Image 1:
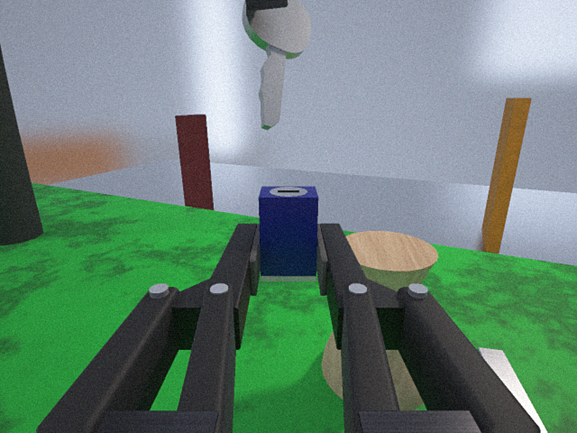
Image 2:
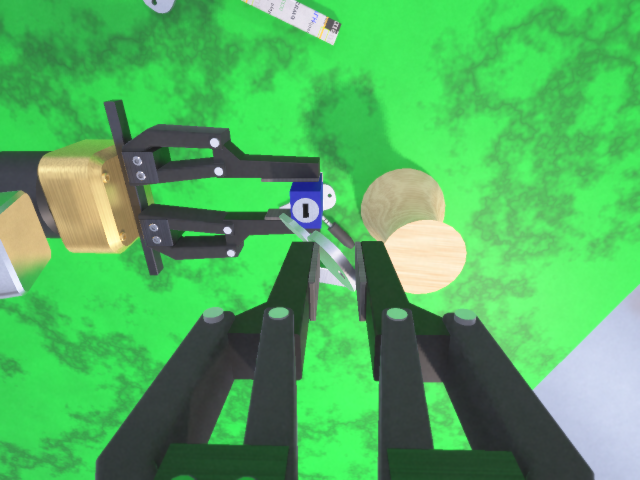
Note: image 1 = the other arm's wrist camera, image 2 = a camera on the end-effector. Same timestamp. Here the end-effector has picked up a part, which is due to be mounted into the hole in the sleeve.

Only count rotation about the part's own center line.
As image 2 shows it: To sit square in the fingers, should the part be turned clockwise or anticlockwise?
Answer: clockwise
